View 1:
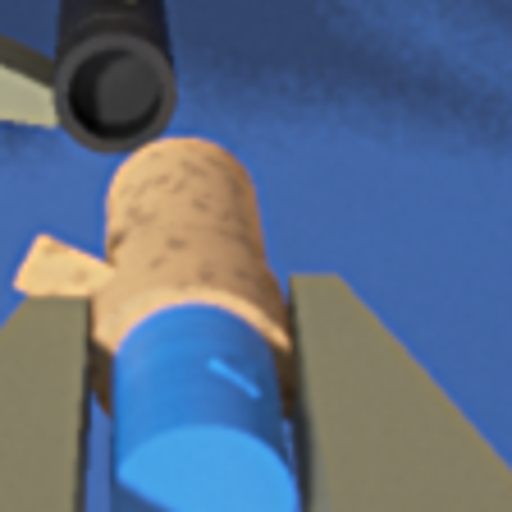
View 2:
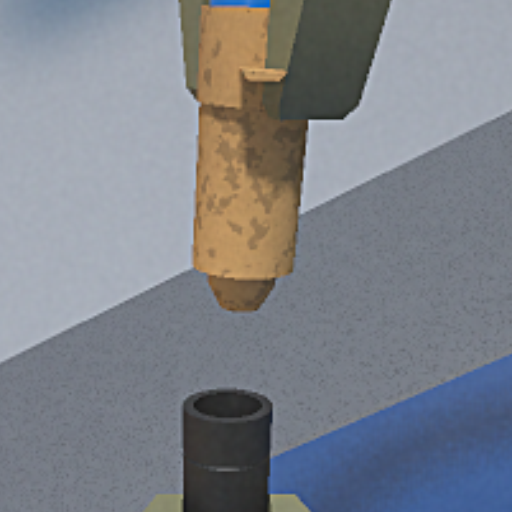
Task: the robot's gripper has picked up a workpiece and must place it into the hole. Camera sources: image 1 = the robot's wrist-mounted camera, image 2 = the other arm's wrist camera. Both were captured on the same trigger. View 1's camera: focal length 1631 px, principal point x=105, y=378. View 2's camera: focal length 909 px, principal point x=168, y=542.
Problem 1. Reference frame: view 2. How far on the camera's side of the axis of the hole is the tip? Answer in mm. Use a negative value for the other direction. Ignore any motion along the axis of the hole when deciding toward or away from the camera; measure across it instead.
-7.5
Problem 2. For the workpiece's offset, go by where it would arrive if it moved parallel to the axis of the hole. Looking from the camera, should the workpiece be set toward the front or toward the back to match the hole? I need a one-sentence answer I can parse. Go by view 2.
It should be set toward the front.
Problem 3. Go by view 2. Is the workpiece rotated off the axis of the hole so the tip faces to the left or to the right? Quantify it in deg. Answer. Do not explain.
left, 3°
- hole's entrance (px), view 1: x=115, y=95
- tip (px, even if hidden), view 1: x=180, y=184
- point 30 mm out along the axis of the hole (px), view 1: x=118, y=213
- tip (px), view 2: x=239, y=306
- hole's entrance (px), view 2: x=227, y=404
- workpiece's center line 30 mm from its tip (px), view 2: x=258, y=54
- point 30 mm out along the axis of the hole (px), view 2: x=232, y=164
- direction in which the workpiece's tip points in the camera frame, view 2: [-0.03, 0.86, 0.50]
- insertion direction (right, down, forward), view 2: [0.01, 0.86, 0.50]
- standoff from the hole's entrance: 11.1 mm
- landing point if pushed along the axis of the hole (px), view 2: x=237, y=385
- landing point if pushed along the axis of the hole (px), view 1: x=175, y=143
